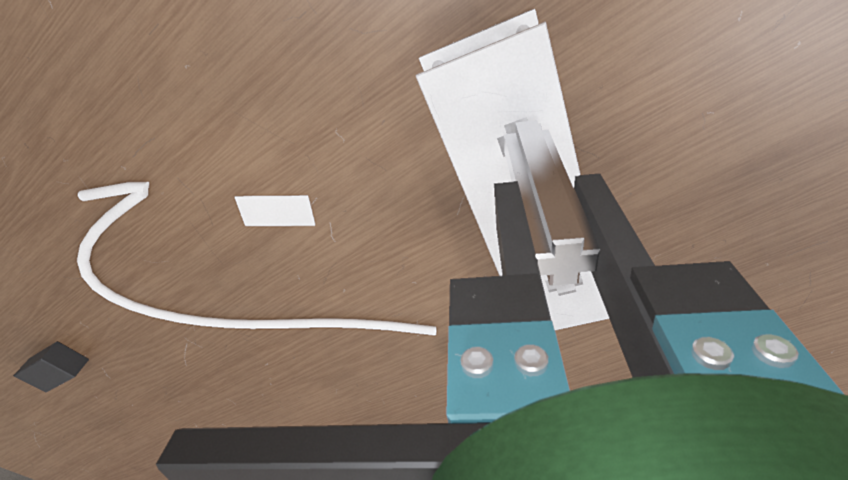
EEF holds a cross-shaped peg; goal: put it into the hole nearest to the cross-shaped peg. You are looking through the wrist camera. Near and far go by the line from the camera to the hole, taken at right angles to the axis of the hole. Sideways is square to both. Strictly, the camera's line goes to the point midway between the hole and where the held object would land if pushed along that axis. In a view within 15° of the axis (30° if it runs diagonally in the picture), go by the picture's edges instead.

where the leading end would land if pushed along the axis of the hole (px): (522, 128)
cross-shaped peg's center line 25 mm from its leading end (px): (539, 181)
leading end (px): (525, 140)
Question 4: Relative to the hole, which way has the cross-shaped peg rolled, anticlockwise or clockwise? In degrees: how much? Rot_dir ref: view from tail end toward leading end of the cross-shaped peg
14° clockwise
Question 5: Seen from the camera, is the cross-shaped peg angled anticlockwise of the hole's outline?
No
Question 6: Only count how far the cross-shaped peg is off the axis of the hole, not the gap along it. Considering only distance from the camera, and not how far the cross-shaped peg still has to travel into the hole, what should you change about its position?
Move it farther from the camera
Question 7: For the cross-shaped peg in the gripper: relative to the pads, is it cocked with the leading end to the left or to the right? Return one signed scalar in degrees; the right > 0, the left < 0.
-1
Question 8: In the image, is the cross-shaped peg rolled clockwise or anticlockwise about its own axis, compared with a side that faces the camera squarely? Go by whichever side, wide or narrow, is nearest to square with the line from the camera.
clockwise
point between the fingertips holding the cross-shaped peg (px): (545, 201)
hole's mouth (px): (521, 140)
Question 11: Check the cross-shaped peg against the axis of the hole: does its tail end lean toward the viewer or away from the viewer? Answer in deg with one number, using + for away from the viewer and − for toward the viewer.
3
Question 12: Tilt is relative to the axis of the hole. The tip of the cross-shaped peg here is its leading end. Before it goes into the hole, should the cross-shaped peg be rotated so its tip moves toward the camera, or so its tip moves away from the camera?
It should be rotated so its tip moves away from the camera.
